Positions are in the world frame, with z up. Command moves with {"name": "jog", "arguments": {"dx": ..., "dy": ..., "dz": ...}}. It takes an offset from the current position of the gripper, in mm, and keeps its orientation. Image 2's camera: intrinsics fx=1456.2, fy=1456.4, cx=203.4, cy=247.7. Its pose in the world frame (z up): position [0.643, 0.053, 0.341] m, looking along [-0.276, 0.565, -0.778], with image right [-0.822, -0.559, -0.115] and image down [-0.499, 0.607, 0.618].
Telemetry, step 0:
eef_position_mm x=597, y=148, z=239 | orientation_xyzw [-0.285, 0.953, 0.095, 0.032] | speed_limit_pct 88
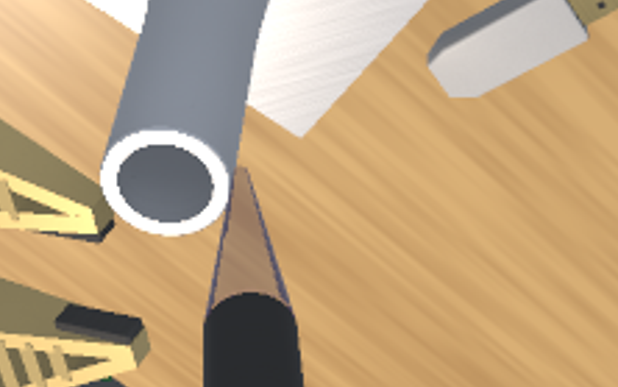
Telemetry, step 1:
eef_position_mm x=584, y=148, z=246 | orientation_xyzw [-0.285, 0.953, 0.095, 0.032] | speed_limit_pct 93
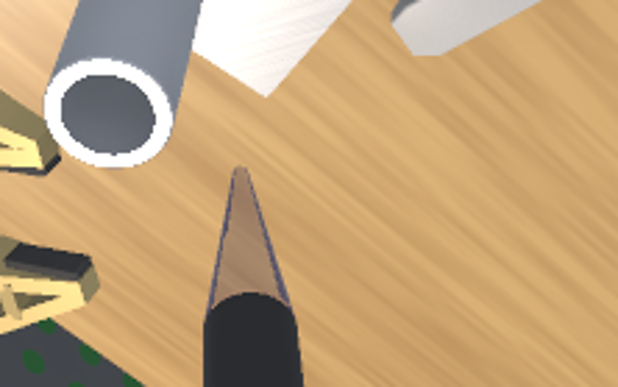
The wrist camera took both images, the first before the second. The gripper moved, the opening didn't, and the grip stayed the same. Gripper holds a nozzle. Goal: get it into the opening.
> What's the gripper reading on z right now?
246 mm
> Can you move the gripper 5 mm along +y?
{"name": "jog", "arguments": {"dx": 0, "dy": 5, "dz": 0}}
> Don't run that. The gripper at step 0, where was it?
x=597, y=148, z=239
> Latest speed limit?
93%
